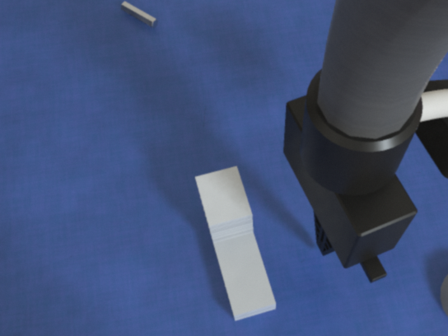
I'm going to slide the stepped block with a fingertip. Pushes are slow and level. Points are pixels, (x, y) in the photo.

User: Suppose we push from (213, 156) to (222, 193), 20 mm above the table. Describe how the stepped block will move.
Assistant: It slides along with almost no turn.
